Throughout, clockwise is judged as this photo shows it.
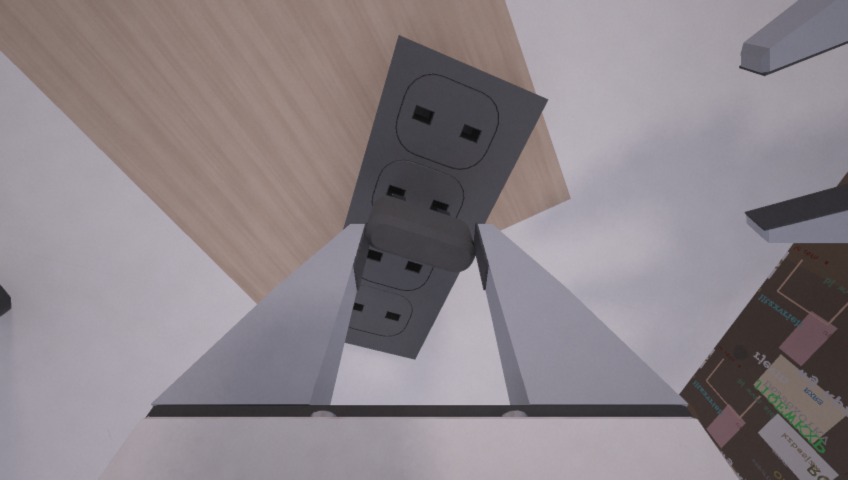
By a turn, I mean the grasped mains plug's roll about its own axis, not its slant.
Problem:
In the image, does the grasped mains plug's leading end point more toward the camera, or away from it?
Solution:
away
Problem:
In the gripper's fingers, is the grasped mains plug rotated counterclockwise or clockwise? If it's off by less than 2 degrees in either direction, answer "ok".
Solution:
clockwise
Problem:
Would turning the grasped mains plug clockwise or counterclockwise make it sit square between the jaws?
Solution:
counterclockwise
